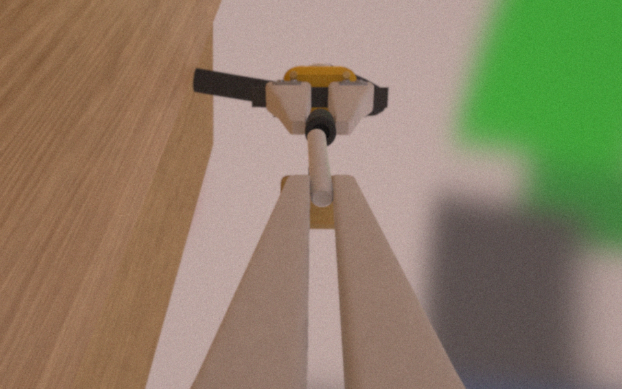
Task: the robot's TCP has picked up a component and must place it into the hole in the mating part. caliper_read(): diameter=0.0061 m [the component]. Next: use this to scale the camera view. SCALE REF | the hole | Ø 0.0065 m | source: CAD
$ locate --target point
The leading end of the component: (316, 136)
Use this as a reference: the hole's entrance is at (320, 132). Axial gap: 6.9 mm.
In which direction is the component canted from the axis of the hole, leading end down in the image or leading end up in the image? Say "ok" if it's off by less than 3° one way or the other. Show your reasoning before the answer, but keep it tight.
Leading end at (316, 136)
30 mm back along its center line: (321, 185)
If it were straight, that would be at (315, 158)
The difference has a component of 28.5 px down in the image
At about 3.62 px/mm, that's 28.5 / 3.62 = 7.9 mm
Its rear end leans asin(7.9 / 30) = 15° that way, so its leading end points up in the image
Answer: up
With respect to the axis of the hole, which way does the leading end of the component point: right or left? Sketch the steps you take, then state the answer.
Leading end at (316, 136)
30 mm back along its center line: (321, 185)
If it were straight, that would be at (315, 158)
The difference has a component of 5.5 px right
At about 3.75 px/mm, that's 5.5 / 3.75 = 1.5 mm
Its rear end leans asin(1.5 / 30) = 3° that way, so its leading end points left
Answer: left
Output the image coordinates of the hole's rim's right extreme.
(329, 132)
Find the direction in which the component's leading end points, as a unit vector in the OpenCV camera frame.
[-0.04, -0.56, 0.83]
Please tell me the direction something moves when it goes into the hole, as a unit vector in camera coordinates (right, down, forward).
[0.01, -0.32, 0.95]
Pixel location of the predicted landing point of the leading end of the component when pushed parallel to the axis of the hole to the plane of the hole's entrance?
(316, 133)
